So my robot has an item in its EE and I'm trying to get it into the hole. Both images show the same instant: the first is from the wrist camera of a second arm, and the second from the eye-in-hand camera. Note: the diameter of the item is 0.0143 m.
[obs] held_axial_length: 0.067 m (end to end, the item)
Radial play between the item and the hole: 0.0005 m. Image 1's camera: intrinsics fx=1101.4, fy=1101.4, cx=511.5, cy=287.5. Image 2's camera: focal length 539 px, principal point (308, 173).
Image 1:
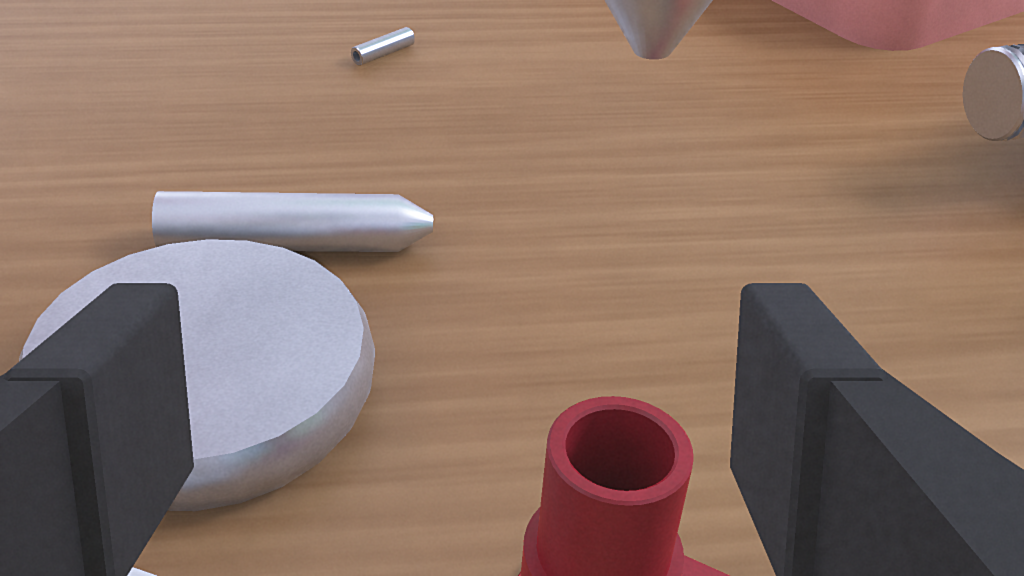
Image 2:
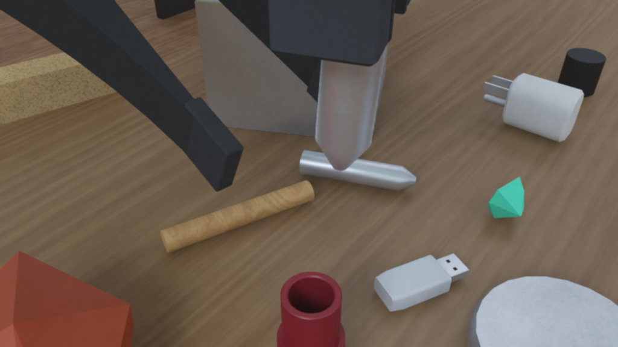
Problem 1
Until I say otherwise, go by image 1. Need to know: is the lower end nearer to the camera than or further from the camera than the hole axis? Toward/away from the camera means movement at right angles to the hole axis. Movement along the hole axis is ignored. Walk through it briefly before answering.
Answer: Image 1: lower end at (652, 51), hole at (620, 446)
Image 2: lower end at (339, 165), hole at (311, 293)
Let g be the gap along the axis, d the offset away from image 1's camera, and s the offset to the right in image 1
s ≈ -3.5 mm
In image 1 it looks 44.5 mm out along the axis: 0.69 g + 0.72 d + 0.01 s = 44.5
In image 2 it looks 32.8 mm out along the axis: 0.65 g - 0.63 d - 0.43 s = 32.8
Solving: g = 56.0 mm, d = 8.1 mm
Answer: Further
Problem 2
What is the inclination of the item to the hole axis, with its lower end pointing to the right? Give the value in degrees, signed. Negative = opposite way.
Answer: +3
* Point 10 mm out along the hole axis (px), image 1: (628, 394)
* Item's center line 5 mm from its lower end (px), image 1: (655, 9)
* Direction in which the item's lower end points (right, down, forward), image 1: [0.00, 0.80, 0.60]
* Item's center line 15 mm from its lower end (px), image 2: (345, 116)
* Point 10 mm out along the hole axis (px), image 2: (311, 273)
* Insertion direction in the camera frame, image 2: [0.00, 0.80, 0.60]
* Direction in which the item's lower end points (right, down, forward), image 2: [-0.06, 0.80, 0.59]
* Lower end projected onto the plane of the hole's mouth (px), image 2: (334, 304)
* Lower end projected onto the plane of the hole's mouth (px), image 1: (601, 402)
